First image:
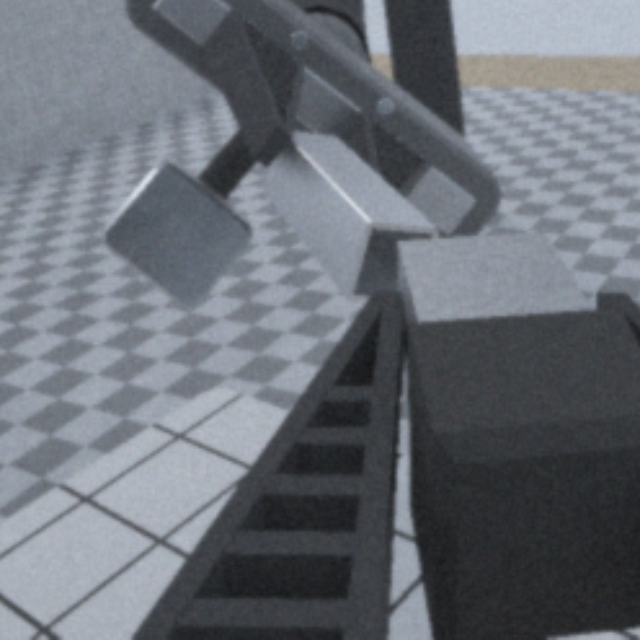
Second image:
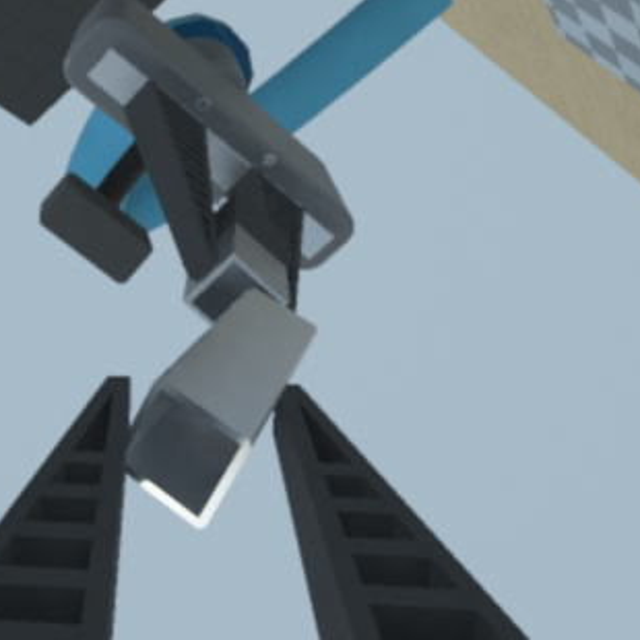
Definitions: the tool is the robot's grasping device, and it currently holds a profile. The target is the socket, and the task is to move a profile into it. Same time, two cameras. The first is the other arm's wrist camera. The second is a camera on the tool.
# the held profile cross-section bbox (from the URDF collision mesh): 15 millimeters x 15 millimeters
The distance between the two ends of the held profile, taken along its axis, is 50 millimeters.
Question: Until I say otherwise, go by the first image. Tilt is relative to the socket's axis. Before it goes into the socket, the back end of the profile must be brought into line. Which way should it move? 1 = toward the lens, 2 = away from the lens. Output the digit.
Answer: 2

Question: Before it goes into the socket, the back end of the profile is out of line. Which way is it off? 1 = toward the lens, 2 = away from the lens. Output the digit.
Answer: 1
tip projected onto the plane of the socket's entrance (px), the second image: (262, 247)

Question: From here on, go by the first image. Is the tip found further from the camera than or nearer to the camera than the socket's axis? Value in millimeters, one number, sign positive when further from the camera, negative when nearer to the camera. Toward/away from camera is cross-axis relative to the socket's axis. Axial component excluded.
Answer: 13.6

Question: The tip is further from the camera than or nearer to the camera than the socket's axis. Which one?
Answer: further
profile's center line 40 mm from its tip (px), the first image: (315, 180)
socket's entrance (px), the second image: (235, 302)
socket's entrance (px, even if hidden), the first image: (471, 303)
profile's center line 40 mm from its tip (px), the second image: (202, 423)

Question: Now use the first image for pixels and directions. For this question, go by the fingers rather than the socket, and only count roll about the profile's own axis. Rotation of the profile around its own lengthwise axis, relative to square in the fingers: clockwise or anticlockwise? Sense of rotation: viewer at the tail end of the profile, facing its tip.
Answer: clockwise

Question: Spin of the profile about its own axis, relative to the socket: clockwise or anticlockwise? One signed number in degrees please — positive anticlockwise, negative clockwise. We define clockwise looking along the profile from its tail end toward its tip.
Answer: 17
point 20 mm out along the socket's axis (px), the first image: (446, 237)
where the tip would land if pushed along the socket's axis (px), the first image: (428, 413)

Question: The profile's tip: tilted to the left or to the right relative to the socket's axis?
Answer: right

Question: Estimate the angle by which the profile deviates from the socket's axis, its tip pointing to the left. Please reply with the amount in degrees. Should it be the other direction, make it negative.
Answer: -17
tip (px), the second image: (266, 338)
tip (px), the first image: (393, 264)
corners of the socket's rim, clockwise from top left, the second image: (190, 302), (234, 261), (281, 303), (236, 343)
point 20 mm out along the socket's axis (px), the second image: (234, 344)

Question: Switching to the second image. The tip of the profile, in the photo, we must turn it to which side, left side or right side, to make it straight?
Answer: left

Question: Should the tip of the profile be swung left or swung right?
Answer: It should be swung left.
